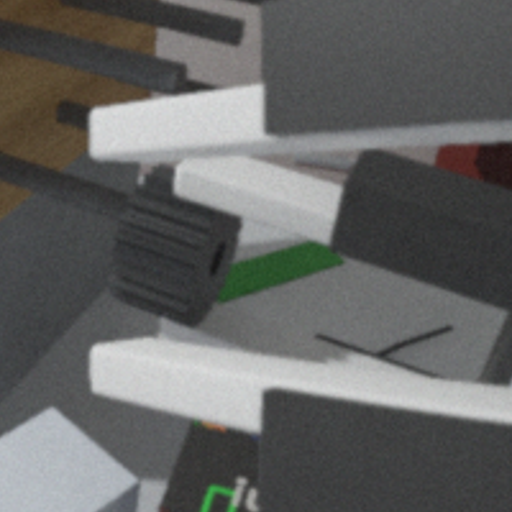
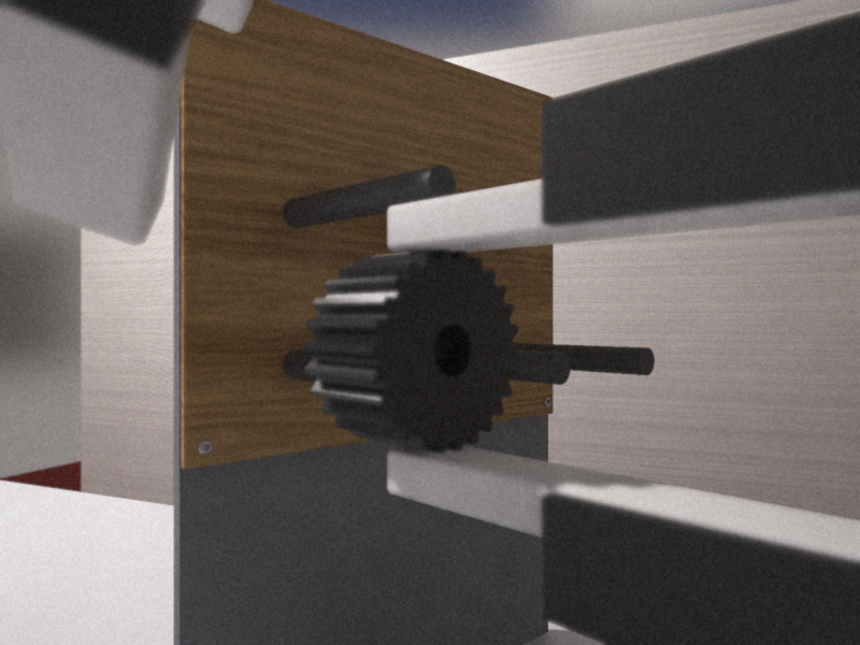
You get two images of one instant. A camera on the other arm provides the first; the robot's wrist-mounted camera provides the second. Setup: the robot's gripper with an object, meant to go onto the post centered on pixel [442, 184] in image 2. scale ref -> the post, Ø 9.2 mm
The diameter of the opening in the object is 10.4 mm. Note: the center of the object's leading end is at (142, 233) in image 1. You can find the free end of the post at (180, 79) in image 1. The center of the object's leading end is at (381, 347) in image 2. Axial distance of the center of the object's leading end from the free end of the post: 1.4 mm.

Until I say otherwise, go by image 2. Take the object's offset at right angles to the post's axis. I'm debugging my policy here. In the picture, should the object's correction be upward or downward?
Upward

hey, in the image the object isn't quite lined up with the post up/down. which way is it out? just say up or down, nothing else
down

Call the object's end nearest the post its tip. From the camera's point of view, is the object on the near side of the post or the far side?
The near side.

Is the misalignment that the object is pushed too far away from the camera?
No
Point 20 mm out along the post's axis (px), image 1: (249, 98)
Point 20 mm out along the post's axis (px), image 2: (505, 171)
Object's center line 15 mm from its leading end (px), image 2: (427, 349)
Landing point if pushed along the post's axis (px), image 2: (377, 346)
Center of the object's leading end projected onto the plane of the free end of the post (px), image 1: (137, 231)
